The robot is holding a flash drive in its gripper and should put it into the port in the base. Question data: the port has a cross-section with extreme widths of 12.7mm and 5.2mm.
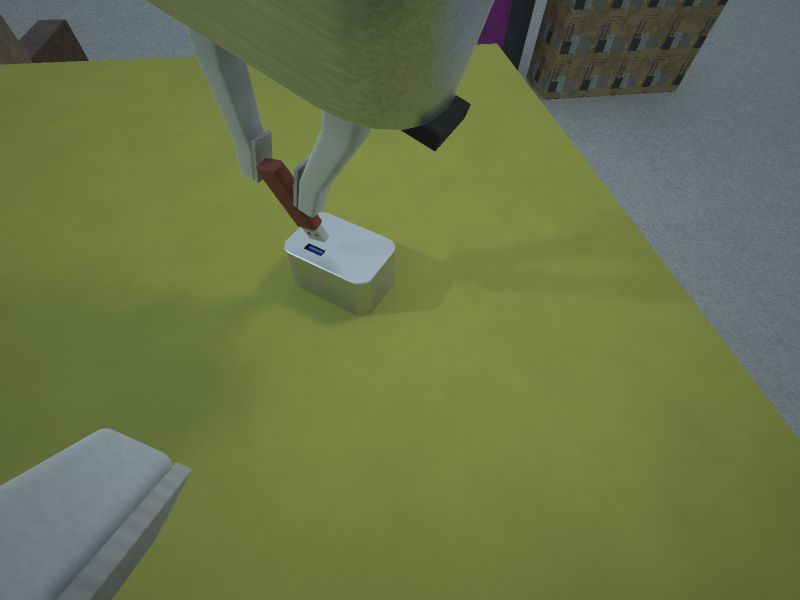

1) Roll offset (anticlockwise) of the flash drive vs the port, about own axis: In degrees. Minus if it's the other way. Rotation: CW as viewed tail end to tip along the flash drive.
0
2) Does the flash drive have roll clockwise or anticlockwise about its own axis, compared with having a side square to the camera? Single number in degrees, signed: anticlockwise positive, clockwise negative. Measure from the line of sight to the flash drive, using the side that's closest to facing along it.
30
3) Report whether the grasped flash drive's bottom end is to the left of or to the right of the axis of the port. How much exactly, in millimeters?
right, 4.0 mm
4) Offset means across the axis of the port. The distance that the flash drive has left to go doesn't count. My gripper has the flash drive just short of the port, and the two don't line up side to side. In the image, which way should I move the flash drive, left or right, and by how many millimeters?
Left, 4.0 mm
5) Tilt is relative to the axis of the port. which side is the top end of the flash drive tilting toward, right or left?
left
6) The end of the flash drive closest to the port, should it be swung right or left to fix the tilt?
It should be swung left.
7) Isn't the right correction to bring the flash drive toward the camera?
No
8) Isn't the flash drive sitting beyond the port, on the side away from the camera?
No
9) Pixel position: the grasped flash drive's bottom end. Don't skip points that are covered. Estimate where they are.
[319, 237]
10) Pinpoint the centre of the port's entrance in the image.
[314, 249]
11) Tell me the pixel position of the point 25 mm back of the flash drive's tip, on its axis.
[297, 206]
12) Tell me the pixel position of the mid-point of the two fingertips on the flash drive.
[282, 188]
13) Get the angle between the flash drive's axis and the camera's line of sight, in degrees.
49°
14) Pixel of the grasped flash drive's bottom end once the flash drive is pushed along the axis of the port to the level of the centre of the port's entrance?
[322, 252]
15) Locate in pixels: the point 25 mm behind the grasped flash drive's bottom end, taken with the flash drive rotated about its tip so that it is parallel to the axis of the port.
[312, 202]
